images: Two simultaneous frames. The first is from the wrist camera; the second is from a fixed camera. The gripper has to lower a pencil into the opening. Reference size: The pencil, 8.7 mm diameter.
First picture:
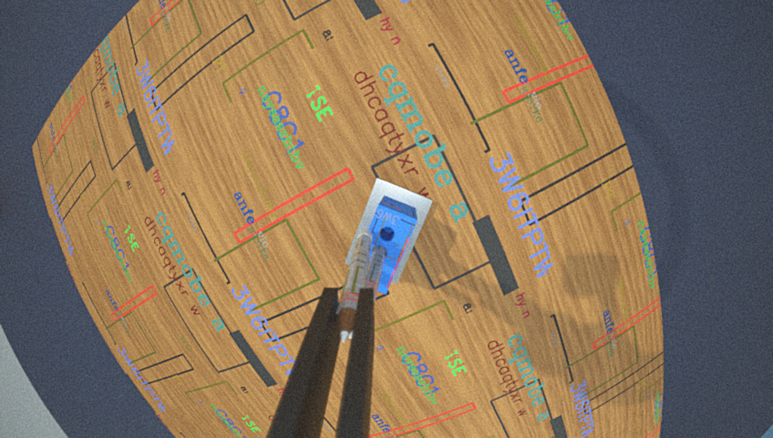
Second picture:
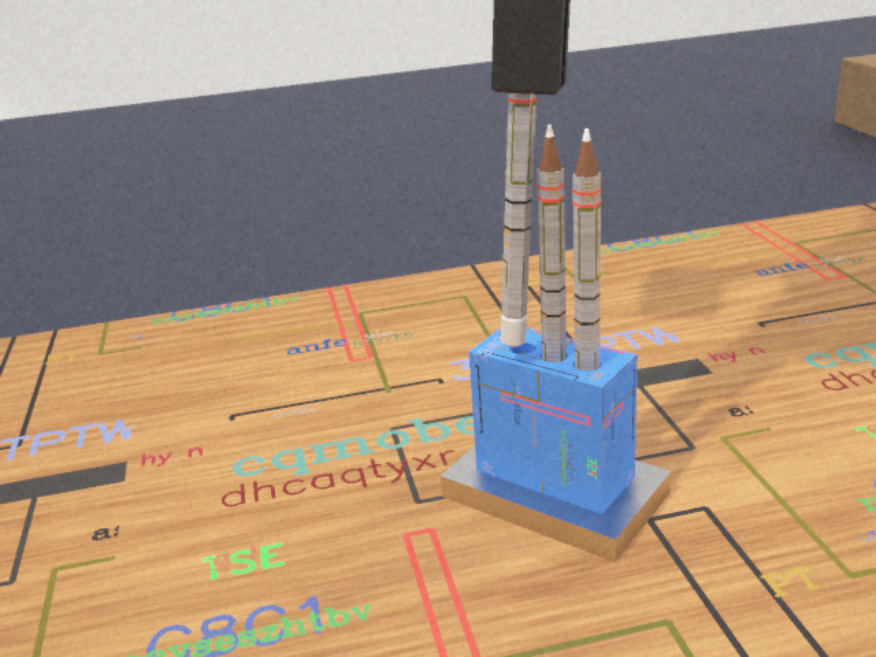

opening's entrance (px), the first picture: (387, 234)
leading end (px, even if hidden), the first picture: (365, 235)
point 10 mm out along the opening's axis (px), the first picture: (385, 238)
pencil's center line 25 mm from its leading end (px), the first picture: (362, 249)
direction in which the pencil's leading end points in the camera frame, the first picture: [0.00, -0.24, 0.97]
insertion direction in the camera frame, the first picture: [0.07, -0.18, 0.98]
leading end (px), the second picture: (512, 342)
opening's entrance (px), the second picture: (522, 347)
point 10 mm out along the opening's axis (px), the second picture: (521, 322)
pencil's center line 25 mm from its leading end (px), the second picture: (515, 274)
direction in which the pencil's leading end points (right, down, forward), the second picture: [0.00, 0.92, 0.40]
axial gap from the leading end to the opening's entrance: 8 mm
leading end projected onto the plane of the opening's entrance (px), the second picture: (513, 363)
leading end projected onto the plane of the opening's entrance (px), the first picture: (367, 232)
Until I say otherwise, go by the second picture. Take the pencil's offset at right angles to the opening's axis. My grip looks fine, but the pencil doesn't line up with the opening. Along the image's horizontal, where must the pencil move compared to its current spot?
To the right of it.
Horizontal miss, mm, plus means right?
-3 mm
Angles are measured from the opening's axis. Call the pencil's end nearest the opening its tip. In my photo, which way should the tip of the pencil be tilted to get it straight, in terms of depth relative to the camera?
Away from the camera
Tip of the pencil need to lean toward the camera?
No
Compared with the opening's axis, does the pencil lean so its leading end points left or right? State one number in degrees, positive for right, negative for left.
-4
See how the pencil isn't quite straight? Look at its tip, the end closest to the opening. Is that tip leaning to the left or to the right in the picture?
Left
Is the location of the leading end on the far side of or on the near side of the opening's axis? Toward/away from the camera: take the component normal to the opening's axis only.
near side
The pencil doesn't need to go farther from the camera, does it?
Yes, it does.
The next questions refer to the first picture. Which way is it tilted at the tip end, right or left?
left
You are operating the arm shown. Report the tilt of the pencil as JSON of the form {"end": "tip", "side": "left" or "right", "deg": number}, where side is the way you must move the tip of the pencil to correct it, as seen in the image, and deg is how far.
{"end": "tip", "side": "right", "deg": 4}
